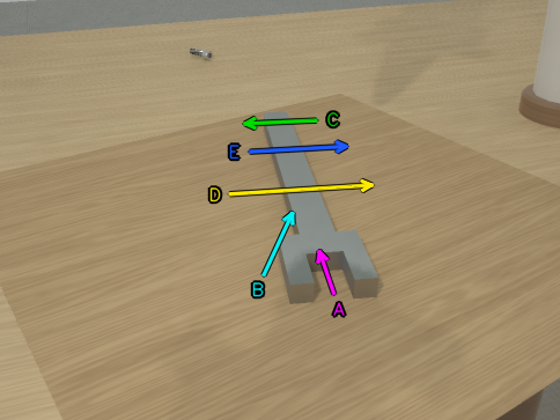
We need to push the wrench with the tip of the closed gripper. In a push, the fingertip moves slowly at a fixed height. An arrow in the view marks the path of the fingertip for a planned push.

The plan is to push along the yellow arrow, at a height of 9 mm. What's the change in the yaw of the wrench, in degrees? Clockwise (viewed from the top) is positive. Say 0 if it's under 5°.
-23
